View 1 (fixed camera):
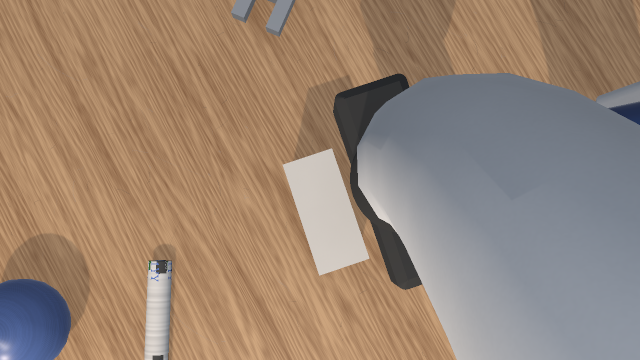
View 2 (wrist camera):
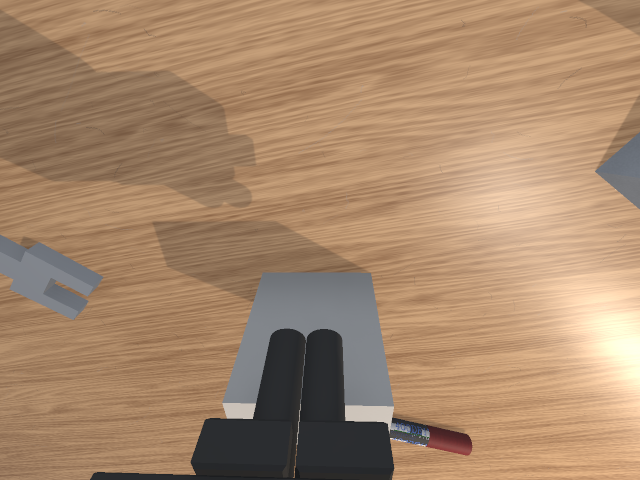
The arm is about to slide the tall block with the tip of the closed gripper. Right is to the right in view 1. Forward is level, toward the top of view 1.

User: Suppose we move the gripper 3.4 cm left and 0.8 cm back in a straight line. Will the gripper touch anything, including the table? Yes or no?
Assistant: Yes
